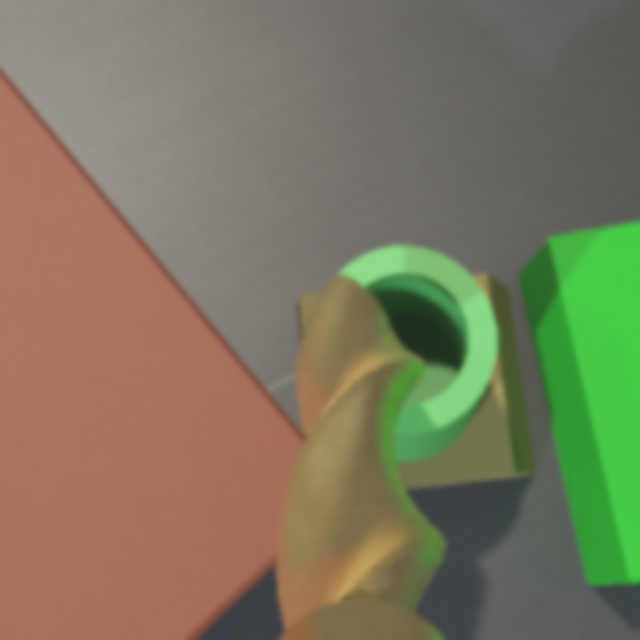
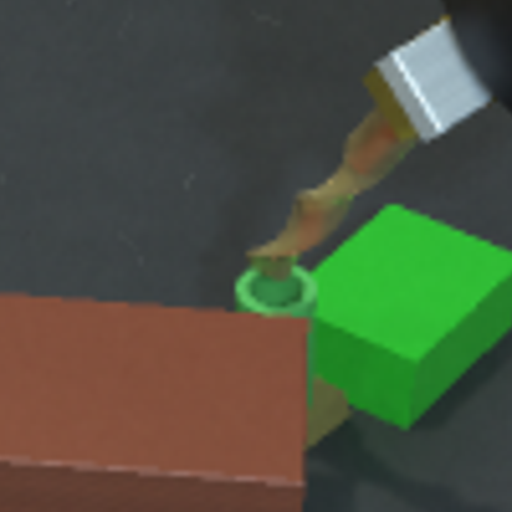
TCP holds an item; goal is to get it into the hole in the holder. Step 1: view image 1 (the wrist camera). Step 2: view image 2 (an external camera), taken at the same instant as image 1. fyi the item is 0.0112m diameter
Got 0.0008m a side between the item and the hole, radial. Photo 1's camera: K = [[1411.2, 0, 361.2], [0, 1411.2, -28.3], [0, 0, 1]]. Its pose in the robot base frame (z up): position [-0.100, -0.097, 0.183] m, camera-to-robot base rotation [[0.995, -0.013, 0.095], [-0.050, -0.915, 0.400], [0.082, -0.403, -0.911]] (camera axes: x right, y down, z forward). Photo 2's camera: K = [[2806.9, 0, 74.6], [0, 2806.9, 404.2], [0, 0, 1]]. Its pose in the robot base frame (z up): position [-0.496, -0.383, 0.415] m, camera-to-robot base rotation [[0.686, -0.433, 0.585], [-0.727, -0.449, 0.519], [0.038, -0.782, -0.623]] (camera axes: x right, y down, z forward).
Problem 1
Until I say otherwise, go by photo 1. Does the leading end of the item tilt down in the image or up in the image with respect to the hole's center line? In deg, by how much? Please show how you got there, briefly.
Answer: Leading end at (361, 327)
30 mm back along its center line: (361, 487)
If it were straight, that would be at (350, 260)
The difference has a component of 219.8 px down in the image
At about 14.37 px/mm, that's 219.8 / 14.37 = 15.3 mm
Its back end leans asin(15.3 / 30) = 31° that way, so its leading end points up in the image
=> up, 31°
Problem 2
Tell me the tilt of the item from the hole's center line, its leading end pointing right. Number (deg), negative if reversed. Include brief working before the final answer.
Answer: Leading end at (361, 327)
30 mm back along its center line: (361, 487)
If it were straight, that would be at (350, 260)
The difference has a component of 9.6 px right
At about 13.93 px/mm, that's 9.6 / 13.93 = 0.7 mm
Its back end leans asin(0.7 / 30) = 1° that way, so its leading end points left
=> -1
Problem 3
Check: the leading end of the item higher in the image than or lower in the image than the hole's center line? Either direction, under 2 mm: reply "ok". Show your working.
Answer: Leading end at (361, 327), hole at (404, 337)
Gap along the axis ≈ 9.6 mm
Pushed straight in, it lands at (364, 343)
Its miss has a component of 5.3 px down in the image
Scale that way ≈ 10.4 px/mm
Offset = 5.3 / 10.4 = 0.5 mm
=> ok
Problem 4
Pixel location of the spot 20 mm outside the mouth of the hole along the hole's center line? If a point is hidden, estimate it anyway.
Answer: (404, 301)
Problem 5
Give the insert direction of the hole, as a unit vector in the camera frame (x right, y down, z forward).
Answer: [0.03, 0.39, 0.92]
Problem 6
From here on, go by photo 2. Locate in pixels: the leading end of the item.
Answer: (266, 265)
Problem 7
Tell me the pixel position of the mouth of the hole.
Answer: (276, 288)
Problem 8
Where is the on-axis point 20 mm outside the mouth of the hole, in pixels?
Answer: (278, 220)
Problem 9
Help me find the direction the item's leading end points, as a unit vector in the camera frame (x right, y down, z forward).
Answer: [-0.34, 0.39, 0.85]
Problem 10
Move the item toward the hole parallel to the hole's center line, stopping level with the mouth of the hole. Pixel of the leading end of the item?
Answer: (266, 297)
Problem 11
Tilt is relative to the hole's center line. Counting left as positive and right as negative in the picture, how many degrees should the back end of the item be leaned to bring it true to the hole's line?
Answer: 23°
